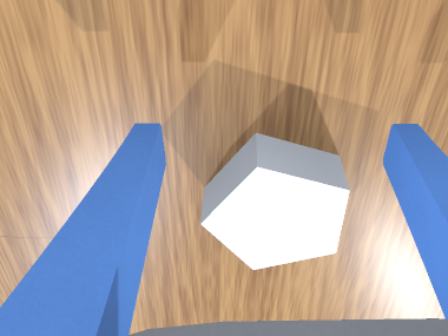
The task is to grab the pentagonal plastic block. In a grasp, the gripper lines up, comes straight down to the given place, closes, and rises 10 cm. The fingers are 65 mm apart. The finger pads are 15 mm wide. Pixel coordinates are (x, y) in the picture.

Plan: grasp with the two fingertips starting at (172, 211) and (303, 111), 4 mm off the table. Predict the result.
It's held firmly, and lifts cleanly.
